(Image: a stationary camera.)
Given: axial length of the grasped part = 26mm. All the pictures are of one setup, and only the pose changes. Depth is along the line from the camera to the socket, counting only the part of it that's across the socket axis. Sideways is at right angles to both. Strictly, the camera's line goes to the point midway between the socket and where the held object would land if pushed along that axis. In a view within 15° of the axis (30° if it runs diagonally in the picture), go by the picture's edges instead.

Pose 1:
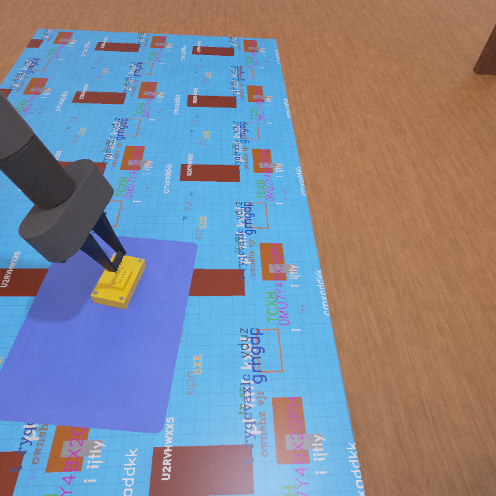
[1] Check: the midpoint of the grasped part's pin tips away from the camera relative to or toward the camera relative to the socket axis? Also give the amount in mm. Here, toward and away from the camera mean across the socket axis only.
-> Away, 6.8 mm
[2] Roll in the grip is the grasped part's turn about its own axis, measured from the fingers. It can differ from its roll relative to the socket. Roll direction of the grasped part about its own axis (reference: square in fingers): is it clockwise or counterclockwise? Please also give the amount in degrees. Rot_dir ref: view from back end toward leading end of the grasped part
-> 0°
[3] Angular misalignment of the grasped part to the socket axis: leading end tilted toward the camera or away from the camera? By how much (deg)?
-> Away, 7°
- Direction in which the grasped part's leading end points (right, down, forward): [-0.13, 0.55, 0.83]

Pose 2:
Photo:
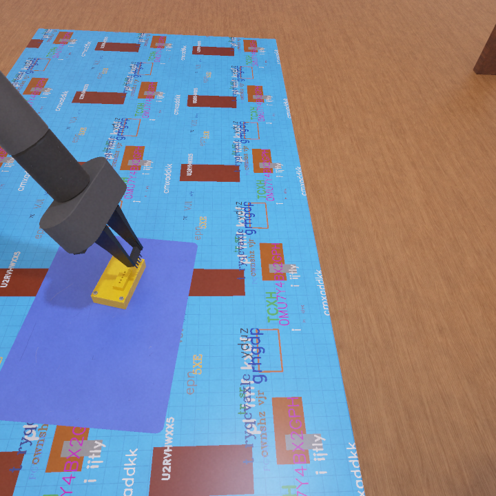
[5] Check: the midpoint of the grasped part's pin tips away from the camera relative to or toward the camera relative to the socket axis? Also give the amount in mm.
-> Away, 11.1 mm
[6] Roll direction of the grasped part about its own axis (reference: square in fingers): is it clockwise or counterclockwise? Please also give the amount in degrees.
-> Clockwise, 1°
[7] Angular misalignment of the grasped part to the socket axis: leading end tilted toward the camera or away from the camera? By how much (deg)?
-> Away, 1°
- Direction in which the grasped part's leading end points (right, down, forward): [0.20, 0.52, 0.83]

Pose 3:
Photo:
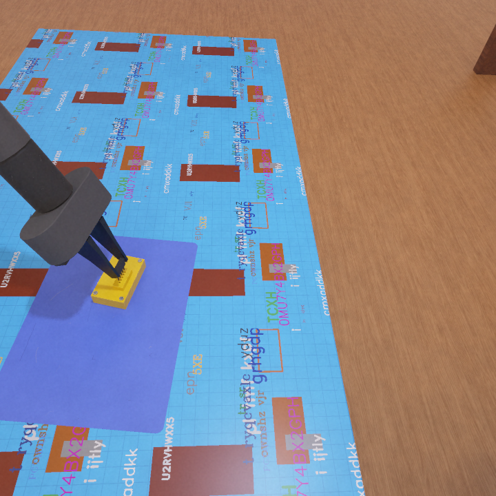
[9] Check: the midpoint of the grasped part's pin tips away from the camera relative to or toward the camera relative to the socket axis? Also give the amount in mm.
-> 0.0 mm
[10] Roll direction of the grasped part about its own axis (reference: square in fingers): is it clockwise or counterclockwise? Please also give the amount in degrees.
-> 0°
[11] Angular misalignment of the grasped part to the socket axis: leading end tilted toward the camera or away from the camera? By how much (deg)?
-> 0°
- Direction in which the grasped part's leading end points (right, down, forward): [-0.06, 0.64, 0.77]

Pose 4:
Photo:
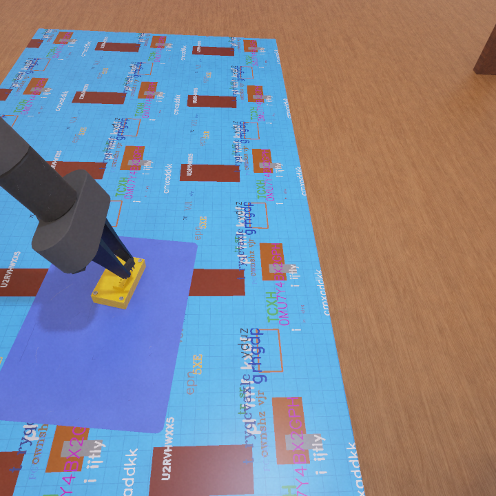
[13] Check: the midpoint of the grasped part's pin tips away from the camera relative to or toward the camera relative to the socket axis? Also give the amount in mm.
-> Toward, 9.4 mm
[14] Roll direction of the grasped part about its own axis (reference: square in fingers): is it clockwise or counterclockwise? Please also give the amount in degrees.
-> Clockwise, 29°
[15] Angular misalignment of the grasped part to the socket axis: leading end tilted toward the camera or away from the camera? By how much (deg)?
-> Away, 6°
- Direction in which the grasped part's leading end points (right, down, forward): [-0.02, 0.54, 0.84]

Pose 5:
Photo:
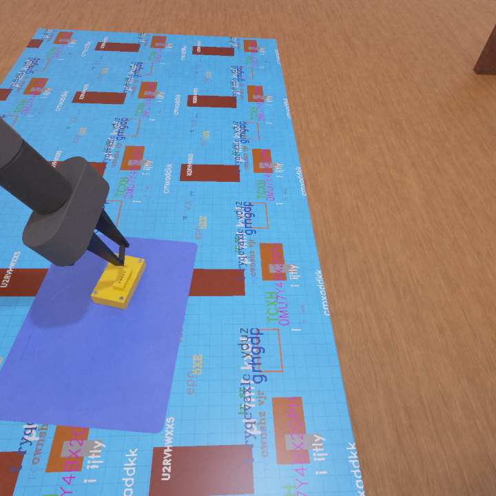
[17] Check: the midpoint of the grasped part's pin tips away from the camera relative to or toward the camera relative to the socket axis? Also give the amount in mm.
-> Away, 11.7 mm
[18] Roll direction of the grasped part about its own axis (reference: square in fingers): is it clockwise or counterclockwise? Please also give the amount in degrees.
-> Counterclockwise, 12°
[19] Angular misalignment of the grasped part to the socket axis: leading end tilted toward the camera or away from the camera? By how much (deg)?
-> Away, 11°
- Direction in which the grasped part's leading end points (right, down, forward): [-0.10, 0.48, 0.87]

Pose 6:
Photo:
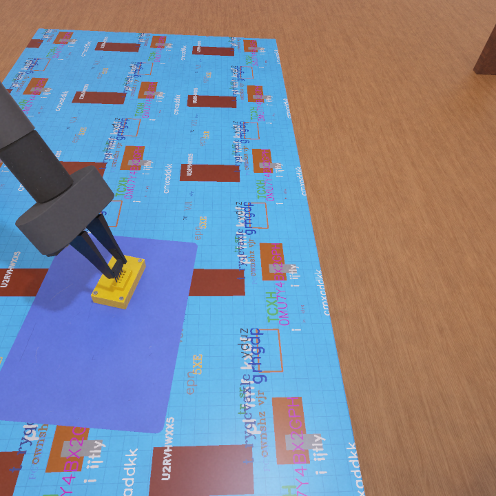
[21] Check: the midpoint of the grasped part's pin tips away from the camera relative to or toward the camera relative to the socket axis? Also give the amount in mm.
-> Toward, 4.2 mm
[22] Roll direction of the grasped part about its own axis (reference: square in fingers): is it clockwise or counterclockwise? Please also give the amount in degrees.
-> Counterclockwise, 8°
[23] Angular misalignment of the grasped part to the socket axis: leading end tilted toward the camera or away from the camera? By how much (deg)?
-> Toward, 7°
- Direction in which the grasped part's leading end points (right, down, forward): [-0.01, 0.72, 0.70]

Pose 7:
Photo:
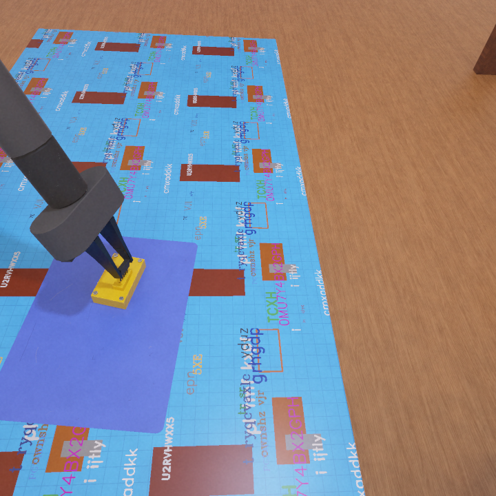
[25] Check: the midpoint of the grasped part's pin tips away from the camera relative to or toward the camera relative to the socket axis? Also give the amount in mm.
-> Toward, 1.9 mm
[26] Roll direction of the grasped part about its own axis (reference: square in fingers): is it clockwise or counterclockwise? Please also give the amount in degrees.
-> Counterclockwise, 2°
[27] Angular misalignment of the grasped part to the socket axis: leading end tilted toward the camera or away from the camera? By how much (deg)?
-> Toward, 7°
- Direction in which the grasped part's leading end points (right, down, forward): [-0.15, 0.76, 0.63]

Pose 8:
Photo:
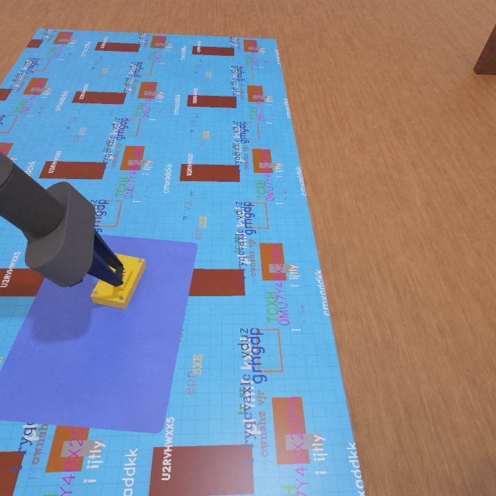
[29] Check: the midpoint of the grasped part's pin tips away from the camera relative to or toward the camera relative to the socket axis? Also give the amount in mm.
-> Toward, 5.5 mm
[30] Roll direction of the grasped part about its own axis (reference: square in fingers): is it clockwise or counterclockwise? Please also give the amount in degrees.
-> Clockwise, 28°
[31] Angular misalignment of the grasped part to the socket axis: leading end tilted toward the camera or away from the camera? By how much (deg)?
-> Away, 29°
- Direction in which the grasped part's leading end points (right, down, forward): [0.08, 0.10, 0.99]
